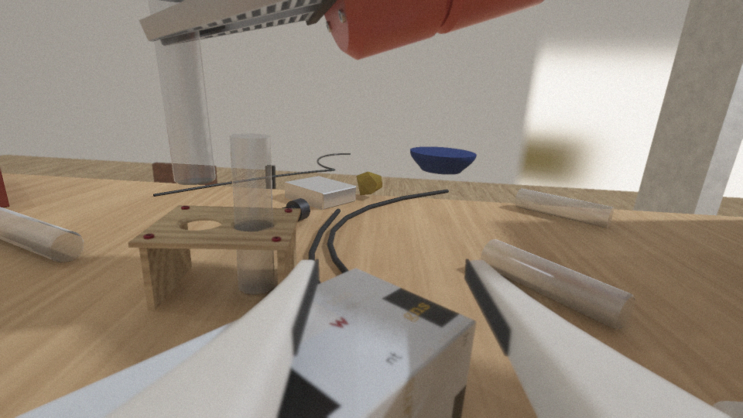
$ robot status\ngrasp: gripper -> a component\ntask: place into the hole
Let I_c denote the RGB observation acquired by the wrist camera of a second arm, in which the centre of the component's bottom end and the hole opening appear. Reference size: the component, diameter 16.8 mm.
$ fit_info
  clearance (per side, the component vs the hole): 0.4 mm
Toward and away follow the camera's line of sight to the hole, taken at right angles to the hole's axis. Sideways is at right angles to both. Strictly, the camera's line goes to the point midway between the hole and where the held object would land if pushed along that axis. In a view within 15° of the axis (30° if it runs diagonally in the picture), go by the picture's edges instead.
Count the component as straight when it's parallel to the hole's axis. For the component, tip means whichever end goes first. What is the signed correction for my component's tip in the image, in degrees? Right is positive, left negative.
-2°
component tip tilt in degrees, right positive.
2
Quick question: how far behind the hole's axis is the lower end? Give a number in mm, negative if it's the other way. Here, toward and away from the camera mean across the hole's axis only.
1.6
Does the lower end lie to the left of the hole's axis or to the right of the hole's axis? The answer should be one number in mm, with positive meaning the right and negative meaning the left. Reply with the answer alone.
-0.5
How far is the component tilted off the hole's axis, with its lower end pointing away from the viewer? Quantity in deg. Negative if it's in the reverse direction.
-2
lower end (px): (195, 181)
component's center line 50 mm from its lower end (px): (179, 60)
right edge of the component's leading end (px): (213, 179)
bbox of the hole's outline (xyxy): [179, 216, 221, 229]
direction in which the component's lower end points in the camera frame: [-0.01, 0.95, 0.30]
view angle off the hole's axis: 71°
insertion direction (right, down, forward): [-0.05, 0.95, 0.31]
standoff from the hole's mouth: 18.9 mm
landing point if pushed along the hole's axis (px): (199, 221)
